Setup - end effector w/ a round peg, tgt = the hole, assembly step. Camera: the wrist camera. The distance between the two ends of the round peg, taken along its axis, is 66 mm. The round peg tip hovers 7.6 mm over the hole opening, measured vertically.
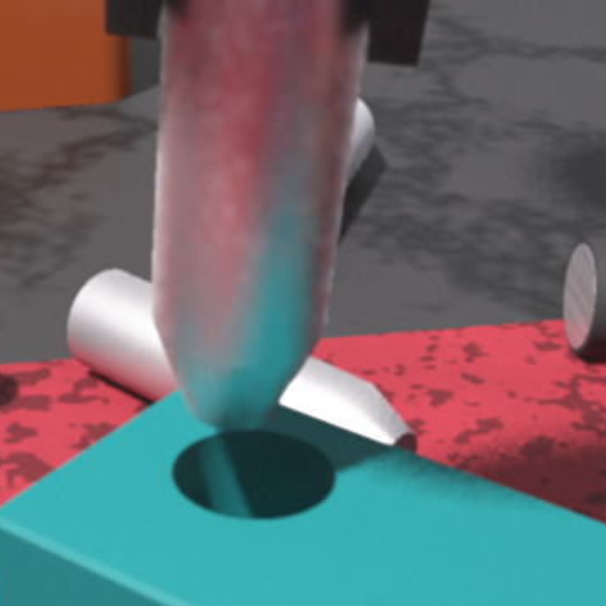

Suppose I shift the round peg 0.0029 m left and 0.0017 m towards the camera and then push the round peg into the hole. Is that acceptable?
No. That move goes the wrong way. Swing the round peg's tail end 3° left and 5° away from the camera, pivoting on its leading end. Move the round peg 0.0029 m right and 0.0017 m towards the camera. Then guide it straight in.
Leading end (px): (230, 403)
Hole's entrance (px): (254, 473)
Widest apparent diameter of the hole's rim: 164 px
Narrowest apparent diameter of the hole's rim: 90 px
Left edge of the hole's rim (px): (171, 469)
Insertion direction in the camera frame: [-0.03, 0.77, 0.64]
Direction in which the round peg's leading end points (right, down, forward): [-0.08, 0.71, 0.70]
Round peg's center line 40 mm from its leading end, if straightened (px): (244, 12)
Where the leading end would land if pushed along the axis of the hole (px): (228, 463)
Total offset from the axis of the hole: 0.0034 m
